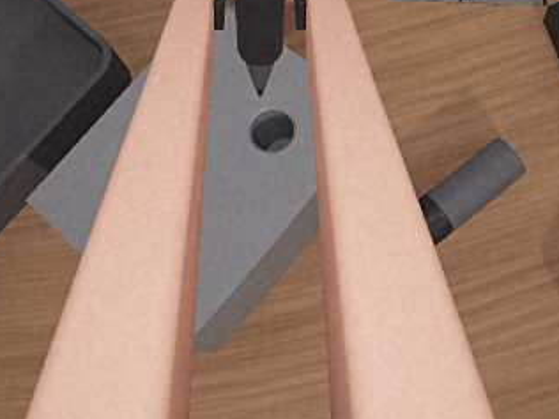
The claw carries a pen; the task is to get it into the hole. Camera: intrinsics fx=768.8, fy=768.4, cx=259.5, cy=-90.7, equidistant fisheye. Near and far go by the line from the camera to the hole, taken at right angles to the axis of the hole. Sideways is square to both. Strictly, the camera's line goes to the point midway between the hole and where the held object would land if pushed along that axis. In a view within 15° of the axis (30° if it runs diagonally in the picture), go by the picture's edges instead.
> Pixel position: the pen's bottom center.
(260, 94)
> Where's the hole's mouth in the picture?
(271, 129)
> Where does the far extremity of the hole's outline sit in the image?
(263, 110)
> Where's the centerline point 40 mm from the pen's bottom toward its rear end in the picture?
(260, 7)
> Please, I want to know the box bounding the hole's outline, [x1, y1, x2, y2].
[249, 108, 293, 150]
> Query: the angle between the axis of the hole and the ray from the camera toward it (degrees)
20.6 degrees
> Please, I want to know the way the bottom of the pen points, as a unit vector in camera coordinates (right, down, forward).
[0.00, 0.65, 0.76]
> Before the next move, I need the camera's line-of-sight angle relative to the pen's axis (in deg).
26.5 degrees
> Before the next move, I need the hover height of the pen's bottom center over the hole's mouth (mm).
19.0 mm
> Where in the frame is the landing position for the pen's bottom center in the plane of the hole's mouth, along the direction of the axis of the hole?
(271, 119)
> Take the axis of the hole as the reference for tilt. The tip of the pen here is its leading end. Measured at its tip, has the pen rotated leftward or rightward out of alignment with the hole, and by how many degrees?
Leftward, 10.7°
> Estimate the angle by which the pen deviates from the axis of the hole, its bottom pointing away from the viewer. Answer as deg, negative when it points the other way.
-1.1
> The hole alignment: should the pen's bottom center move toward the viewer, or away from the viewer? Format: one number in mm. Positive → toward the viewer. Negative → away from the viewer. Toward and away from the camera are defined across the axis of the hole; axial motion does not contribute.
+2.5
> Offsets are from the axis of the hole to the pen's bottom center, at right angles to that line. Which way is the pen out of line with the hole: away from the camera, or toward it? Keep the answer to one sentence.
It is out of line away from the camera.
